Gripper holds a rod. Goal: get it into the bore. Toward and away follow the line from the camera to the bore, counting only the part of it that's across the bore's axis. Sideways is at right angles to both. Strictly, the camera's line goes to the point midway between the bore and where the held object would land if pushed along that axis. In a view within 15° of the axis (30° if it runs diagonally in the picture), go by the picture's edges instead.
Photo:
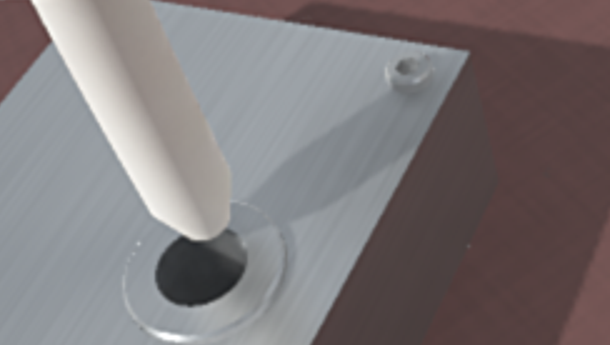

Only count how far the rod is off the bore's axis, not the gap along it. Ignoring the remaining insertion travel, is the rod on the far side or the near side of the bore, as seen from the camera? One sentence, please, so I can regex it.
It is on the far side.
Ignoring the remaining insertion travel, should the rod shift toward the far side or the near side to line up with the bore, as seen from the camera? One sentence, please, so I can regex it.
It should shift toward the near side.
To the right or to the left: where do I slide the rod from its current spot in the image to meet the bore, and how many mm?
To the left, 2.9 mm
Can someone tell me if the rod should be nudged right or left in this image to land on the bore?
It should be nudged left.
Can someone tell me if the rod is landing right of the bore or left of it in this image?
It's landing right of it.
